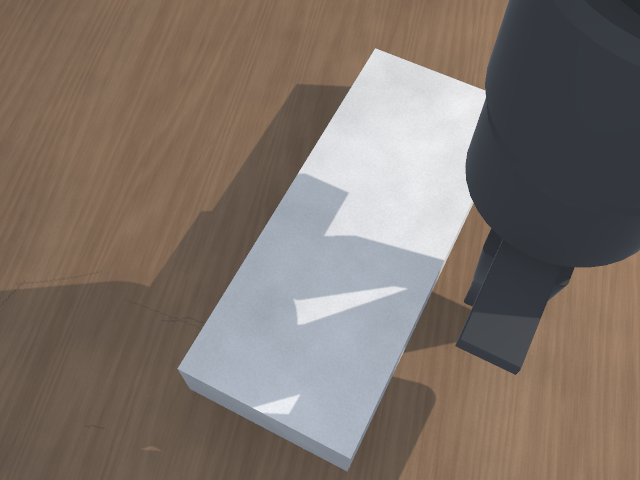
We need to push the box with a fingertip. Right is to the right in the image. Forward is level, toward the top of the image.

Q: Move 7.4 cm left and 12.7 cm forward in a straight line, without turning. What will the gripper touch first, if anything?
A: The box
